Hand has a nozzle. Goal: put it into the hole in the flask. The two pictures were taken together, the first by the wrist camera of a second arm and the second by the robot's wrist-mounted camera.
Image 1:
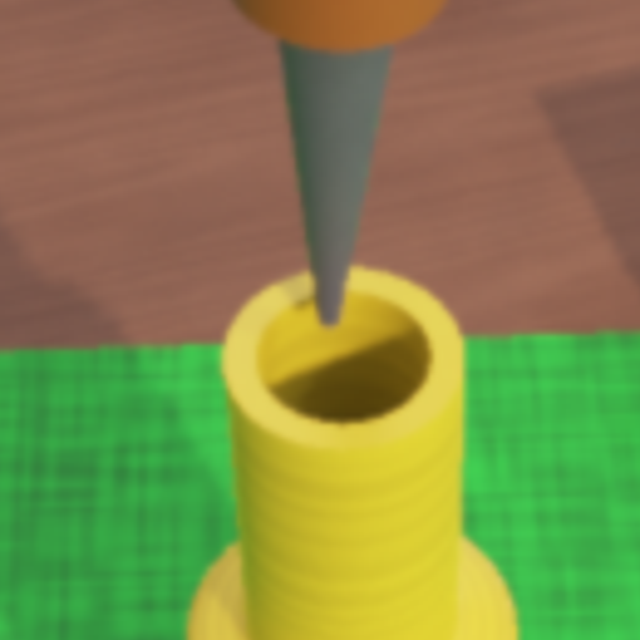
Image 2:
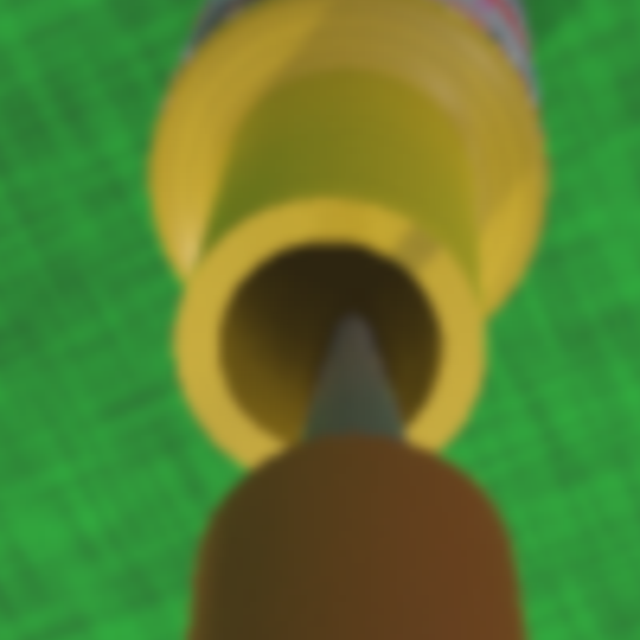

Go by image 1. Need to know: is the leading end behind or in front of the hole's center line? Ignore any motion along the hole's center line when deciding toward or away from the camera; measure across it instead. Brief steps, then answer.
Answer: Image 1: leading end at (328, 318), hole at (344, 356)
Image 2: leading end at (352, 331), hole at (330, 348)
Let g be the gap along the axis, d the offset away from image 1's camera, and s the offset to the right in image 1
s ≈ -1.3 mm
In image 1 it looks 3.5 mm out along the axis: 0.66 g + 0.75 d = 3.5
In image 2 it looks -1.3 mm out along the axis: 0.33 g - 0.49 d + 0.81 s = -1.3
Solving: g = 2.7 mm, d = 2.3 mm
Answer: behind
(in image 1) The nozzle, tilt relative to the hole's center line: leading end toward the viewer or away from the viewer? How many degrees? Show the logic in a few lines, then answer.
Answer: If it were straight, the nozzle would be seen about 42° from end-on
It's seen about 43° from end-on
Its rear end leans 43 - 42 = 1° away from the viewer, so its leading end points toward the viewer
Answer: toward, 1°
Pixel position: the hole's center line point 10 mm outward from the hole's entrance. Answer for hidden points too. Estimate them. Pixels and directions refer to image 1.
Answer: (341, 281)
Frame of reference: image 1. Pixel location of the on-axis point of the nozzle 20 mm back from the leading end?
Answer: (332, 155)
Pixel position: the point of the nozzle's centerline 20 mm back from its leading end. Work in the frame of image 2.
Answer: (354, 444)
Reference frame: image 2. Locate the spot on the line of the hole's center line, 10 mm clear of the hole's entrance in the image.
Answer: (325, 397)
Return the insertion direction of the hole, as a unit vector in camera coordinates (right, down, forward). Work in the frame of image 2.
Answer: [-0.01, -0.41, 0.91]
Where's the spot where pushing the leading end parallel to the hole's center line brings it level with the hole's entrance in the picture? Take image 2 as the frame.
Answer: (353, 320)
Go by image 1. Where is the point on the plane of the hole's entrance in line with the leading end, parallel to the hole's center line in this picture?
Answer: (329, 337)
